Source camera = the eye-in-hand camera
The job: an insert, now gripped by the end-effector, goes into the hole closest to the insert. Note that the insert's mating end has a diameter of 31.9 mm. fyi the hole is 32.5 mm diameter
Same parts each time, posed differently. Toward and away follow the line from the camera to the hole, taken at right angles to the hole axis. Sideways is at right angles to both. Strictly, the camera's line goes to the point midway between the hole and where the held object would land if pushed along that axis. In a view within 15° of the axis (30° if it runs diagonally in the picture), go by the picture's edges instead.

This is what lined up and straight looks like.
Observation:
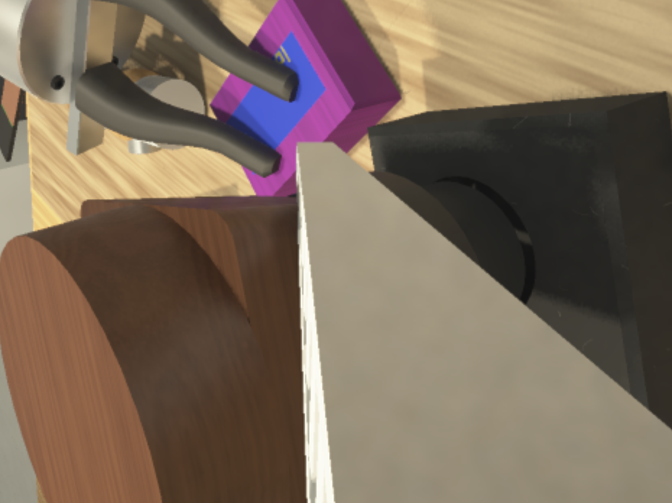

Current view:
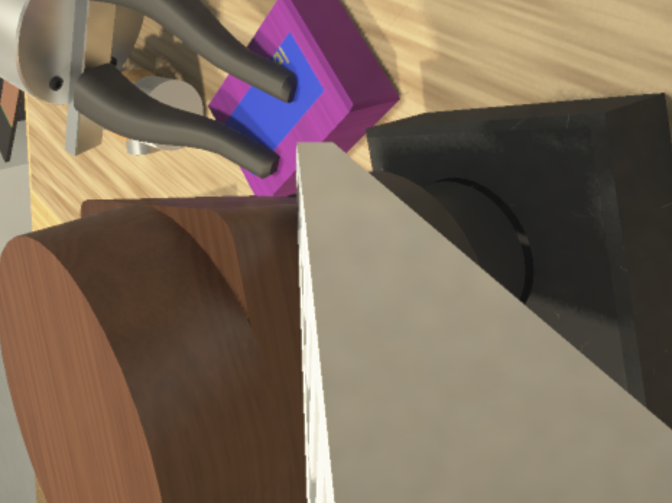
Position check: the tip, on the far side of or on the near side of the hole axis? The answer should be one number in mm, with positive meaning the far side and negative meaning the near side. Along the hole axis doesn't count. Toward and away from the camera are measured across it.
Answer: -0.1

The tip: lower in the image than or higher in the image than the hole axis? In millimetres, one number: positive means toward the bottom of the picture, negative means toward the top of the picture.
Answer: -0.1

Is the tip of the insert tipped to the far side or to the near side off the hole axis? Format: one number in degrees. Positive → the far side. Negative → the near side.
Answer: 0

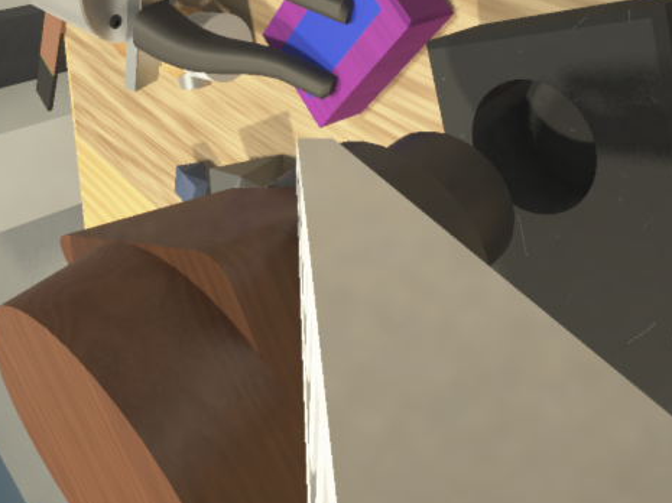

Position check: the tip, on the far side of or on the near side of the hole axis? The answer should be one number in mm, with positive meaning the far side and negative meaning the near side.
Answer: 1.7

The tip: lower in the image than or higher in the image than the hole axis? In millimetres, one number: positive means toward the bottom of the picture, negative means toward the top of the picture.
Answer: 1.9

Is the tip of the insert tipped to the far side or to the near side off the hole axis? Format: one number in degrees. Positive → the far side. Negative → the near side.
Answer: 1

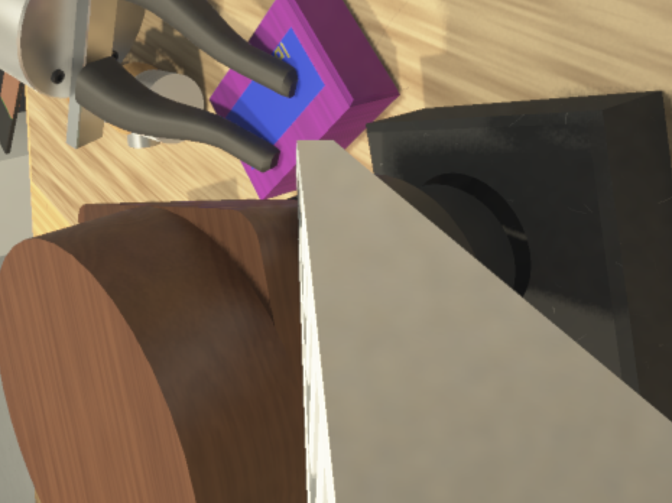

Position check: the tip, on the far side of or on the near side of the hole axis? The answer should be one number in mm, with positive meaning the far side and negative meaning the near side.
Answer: 2.1

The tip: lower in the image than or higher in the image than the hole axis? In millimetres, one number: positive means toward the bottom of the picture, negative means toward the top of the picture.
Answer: 0.5

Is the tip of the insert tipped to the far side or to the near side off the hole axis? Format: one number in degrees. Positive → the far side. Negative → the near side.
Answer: 4

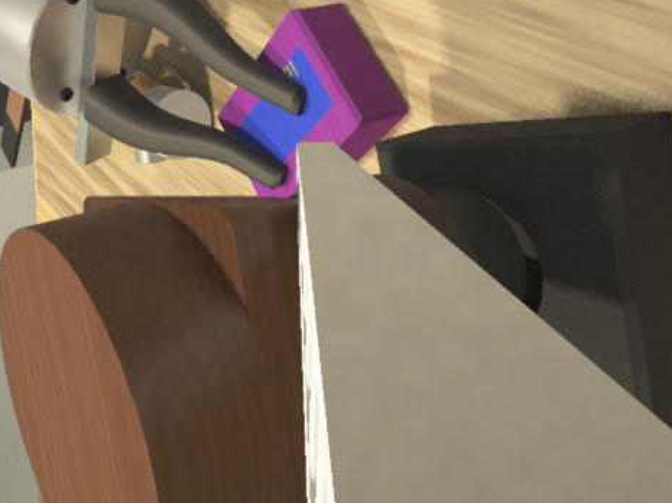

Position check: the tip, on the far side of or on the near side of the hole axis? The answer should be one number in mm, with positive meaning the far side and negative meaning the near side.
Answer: -2.0

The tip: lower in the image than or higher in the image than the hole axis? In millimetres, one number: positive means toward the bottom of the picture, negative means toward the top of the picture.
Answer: -2.4

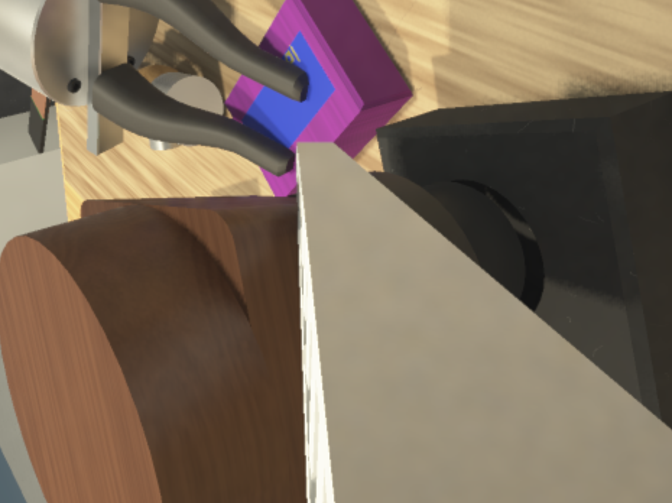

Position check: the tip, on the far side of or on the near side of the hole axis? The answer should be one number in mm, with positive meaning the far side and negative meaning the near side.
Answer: 1.7

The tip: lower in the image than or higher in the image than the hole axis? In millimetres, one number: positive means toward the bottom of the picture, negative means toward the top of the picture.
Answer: -1.5

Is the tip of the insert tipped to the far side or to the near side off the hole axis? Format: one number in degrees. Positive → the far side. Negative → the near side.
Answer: 4

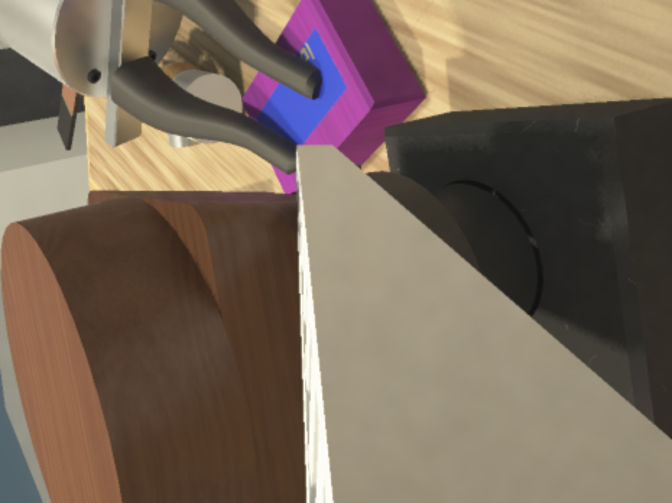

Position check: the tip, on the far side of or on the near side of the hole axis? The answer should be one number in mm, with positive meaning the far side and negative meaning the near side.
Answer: 0.1

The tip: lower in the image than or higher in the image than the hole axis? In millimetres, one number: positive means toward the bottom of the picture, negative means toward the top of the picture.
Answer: 0.1

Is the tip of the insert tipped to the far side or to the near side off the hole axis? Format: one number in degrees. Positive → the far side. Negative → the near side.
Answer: 1

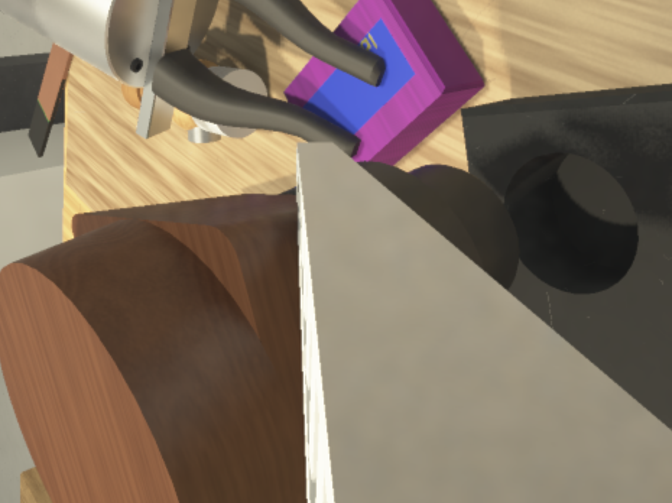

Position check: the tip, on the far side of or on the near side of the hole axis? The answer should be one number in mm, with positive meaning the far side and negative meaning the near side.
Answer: 7.2

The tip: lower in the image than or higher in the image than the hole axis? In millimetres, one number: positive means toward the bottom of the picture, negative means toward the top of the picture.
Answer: -6.4
